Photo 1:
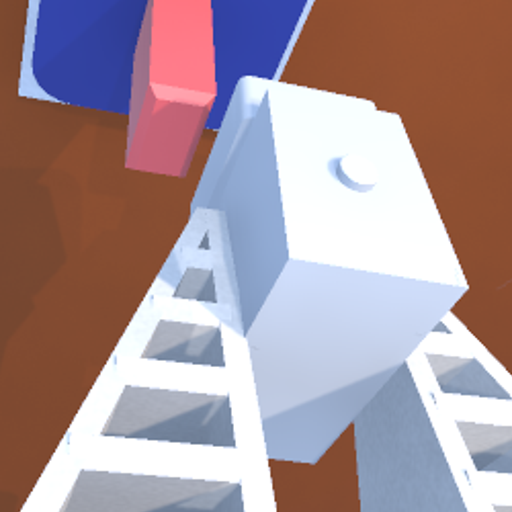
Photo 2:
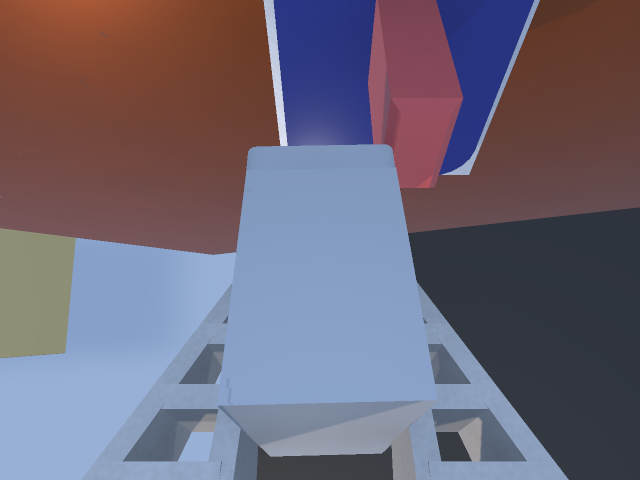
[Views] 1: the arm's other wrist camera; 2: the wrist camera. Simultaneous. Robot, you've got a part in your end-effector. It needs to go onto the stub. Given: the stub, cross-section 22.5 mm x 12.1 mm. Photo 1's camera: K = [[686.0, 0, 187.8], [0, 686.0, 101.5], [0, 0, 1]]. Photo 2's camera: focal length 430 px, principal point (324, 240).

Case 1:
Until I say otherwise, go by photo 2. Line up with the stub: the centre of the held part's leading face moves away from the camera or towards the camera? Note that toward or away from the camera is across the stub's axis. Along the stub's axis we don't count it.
Towards
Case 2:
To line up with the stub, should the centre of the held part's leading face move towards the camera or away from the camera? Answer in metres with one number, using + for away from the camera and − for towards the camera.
-0.0043
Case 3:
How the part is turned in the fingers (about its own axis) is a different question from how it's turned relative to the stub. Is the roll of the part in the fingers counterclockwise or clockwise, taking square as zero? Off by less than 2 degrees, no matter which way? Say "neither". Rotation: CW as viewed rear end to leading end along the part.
neither
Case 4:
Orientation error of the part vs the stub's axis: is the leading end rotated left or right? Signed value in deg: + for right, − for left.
-1
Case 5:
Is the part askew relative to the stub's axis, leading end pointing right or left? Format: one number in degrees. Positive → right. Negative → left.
-1
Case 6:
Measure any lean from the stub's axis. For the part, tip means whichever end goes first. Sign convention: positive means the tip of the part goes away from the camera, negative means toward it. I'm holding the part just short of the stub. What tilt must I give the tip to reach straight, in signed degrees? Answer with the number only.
2
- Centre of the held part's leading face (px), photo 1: (276, 160)
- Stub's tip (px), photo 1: (168, 139)
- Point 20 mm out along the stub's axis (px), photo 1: (166, 228)
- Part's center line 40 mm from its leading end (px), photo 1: (304, 379)
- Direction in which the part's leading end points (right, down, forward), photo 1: [0.01, -0.64, 0.77]
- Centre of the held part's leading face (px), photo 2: (321, 207)
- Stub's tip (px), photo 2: (416, 154)
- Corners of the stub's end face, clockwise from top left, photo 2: (401, 113), (451, 113), (429, 188), (387, 188)
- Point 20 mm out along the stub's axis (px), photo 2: (431, 244)
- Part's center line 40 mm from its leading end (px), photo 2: (326, 437)
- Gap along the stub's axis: 0.0072 m
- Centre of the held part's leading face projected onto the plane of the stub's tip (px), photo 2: (321, 178)
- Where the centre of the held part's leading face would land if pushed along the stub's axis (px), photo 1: (272, 130)
